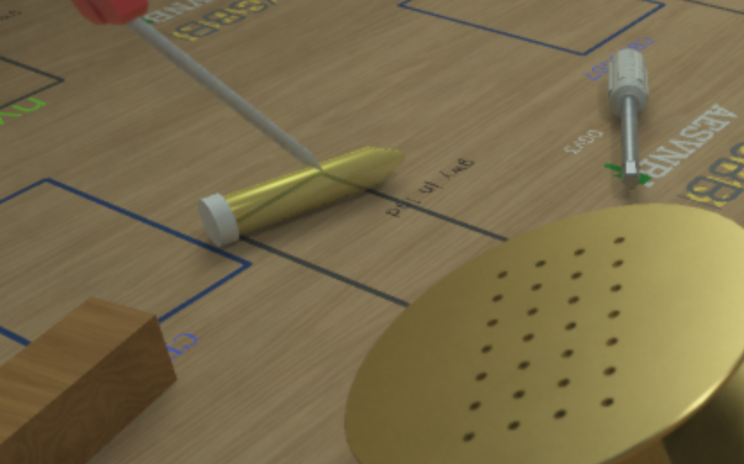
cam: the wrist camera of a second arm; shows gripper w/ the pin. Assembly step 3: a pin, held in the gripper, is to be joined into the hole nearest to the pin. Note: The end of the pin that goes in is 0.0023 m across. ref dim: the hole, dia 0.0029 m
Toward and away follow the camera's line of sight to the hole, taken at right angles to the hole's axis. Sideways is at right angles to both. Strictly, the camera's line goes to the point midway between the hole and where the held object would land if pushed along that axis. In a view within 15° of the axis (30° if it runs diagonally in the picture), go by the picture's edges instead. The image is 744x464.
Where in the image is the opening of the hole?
(468, 436)
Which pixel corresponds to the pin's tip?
(321, 170)
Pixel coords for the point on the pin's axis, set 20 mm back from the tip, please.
(229, 97)
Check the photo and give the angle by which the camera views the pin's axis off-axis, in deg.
61
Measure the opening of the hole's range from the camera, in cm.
23.2 cm
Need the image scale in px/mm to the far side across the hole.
2.7
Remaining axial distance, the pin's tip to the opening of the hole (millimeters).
63 mm
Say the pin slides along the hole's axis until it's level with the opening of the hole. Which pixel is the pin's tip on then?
(471, 434)
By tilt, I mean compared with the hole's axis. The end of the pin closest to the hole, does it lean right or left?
It leans right.
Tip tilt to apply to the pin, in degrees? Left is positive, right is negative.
+21°
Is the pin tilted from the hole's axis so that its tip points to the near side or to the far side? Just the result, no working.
Far side
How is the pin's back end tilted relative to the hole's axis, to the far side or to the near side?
Near side
